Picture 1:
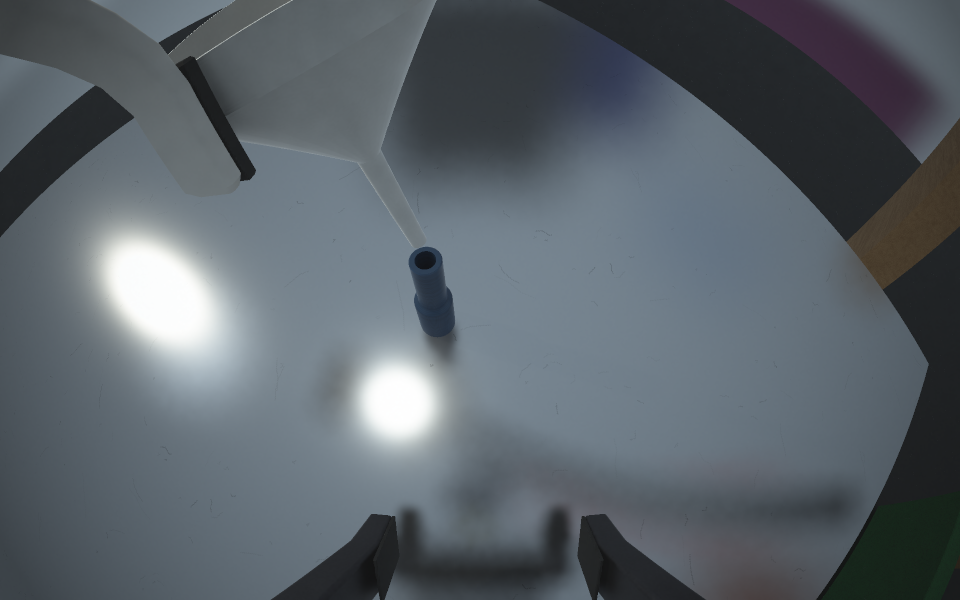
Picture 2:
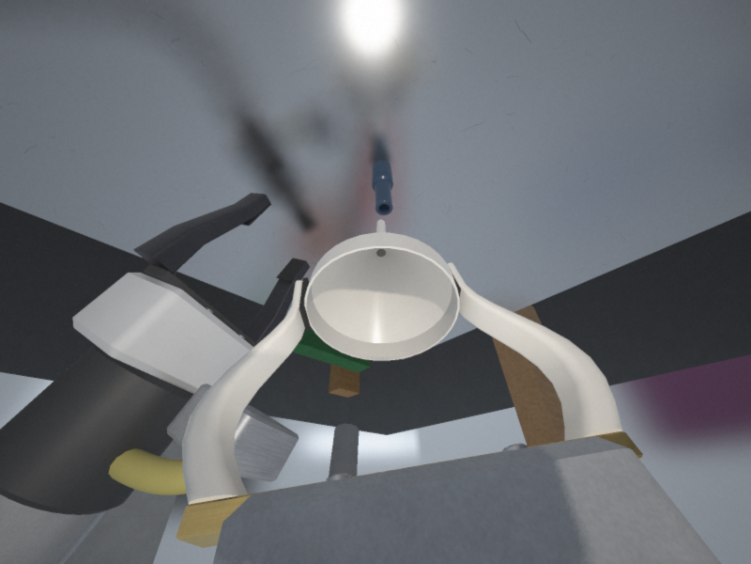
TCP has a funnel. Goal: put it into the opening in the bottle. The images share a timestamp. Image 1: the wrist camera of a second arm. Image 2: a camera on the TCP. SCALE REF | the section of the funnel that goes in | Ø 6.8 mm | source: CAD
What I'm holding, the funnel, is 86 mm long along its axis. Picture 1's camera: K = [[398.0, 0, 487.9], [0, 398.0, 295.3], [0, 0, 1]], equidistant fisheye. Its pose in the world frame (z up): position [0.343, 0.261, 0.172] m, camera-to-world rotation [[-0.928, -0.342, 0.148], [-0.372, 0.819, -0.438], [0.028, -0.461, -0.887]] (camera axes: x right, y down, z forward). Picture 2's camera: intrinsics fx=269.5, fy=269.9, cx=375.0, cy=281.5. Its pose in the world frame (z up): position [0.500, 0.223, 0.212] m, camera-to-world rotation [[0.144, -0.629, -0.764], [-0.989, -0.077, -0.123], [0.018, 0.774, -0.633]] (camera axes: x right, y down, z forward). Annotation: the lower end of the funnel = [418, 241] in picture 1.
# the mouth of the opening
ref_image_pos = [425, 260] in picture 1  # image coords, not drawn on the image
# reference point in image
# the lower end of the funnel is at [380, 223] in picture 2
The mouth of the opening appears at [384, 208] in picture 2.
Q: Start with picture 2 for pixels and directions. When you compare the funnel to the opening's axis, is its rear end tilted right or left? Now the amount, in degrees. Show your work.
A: Tip at [380, 223]
50 mm back along its center line: [381, 265]
If it were straight, that would be at [383, 281]
The difference has a component of 1.4 px left
At about 1.88 px/mm, that's 1.4 / 1.88 = 0.7 mm
Its rear end leans asin(0.7 / 50) = 1° that way, so its tip points right
So: 1° left

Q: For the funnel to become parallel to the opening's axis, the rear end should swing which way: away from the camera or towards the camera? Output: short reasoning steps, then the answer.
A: If it were straight, the funnel would be seen about 39° from end-on
It's seen about 25° from end-on
Its rear end leans 39 - 25 = 14° towards the camera, so its tip points away from the camera
So: away

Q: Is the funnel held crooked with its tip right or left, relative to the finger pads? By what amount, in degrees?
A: 8° right
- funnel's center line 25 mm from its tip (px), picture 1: [387, 188]
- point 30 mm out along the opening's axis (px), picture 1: [414, 205]
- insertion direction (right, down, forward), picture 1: [-0.03, 0.46, 0.89]
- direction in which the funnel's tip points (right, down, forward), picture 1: [0.21, 0.47, 0.86]
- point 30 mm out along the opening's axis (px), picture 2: [385, 237]
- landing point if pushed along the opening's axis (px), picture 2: [380, 209]
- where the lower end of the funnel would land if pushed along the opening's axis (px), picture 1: [423, 266]
